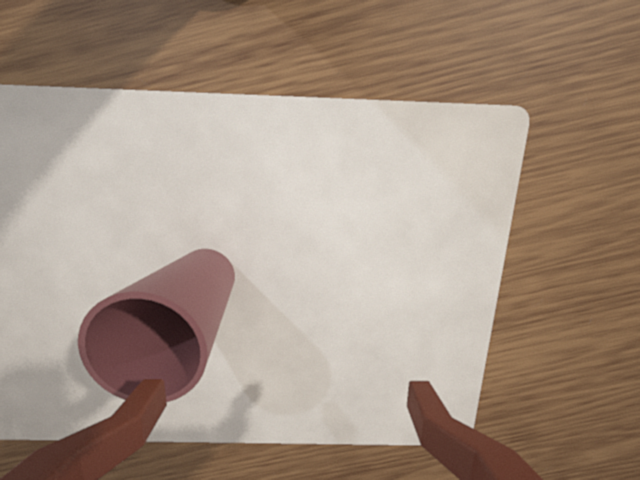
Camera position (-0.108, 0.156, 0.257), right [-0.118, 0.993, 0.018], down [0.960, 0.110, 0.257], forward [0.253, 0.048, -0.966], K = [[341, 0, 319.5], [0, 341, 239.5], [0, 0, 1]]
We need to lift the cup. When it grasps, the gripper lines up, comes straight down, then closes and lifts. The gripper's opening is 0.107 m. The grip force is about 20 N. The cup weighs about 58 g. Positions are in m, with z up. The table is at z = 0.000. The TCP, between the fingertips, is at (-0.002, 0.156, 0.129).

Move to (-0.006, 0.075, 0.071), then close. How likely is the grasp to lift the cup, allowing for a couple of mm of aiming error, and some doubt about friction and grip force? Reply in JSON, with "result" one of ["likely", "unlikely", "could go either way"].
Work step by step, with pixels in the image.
Open fingertips: (65, 307) and (248, 309)
Their height above the table: 0.071 m
Way in: clear.
The fingers overlap it by 0.034 m from their tips.
Width at the pads: 0.059 m
Once gripped, the pads press on it about 5° from head-on.
Weight: about 58 g
Center of mass: (183, 303), 0.006 m horizontally from the middle of where it's gripped
The pads can hold that.
Answer: {"result": "likely"}
